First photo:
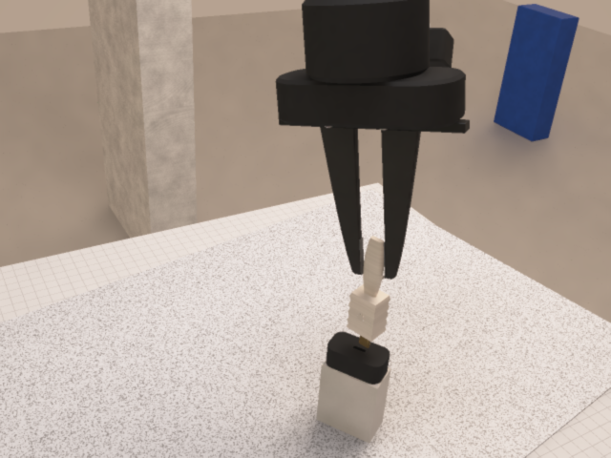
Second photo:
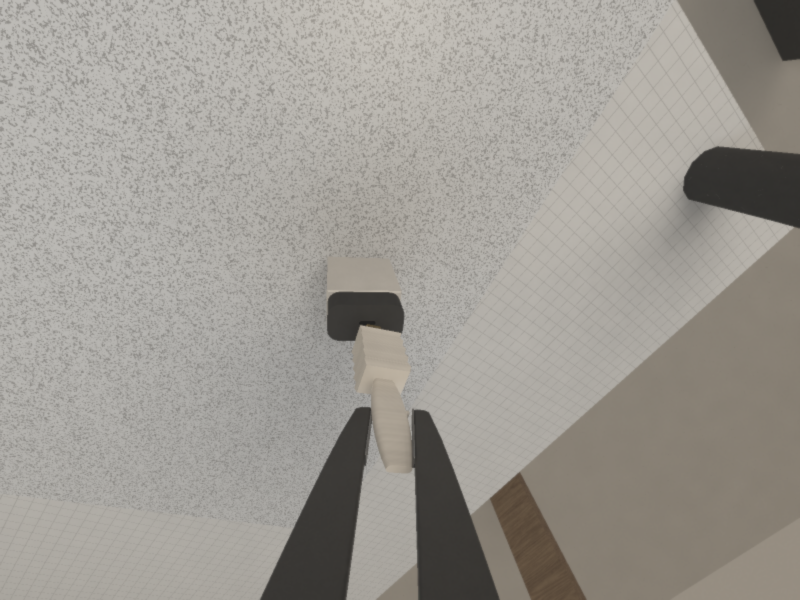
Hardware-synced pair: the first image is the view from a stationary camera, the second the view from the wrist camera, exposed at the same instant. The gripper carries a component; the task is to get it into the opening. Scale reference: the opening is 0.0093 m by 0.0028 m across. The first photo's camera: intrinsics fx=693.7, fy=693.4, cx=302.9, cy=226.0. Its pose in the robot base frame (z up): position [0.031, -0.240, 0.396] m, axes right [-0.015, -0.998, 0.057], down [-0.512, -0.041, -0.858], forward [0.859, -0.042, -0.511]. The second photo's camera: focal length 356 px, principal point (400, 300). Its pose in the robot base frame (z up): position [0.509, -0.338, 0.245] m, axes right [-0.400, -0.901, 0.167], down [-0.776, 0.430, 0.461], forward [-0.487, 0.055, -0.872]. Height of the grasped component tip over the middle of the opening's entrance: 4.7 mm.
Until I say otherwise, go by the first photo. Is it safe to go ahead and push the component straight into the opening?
No. Roll the component 13° counterclockwise, as seen from its back end. Move the component 2.9 mm left and 0.7 mm farther from the camera. Then slide it straight in.

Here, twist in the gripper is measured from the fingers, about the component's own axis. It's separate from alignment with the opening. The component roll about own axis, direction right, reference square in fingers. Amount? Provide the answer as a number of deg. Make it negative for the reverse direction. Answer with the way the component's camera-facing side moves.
-16

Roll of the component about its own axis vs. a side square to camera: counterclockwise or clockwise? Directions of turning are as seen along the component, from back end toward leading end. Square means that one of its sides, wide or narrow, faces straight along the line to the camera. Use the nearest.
Clockwise
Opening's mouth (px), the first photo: (359, 349)
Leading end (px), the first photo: (364, 345)
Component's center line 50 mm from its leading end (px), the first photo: (371, 288)
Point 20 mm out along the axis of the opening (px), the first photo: (362, 326)
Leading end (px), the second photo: (373, 326)
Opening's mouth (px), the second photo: (367, 323)
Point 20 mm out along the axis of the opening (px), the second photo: (370, 343)
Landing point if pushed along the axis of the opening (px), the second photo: (372, 322)
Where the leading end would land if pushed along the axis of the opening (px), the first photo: (363, 350)
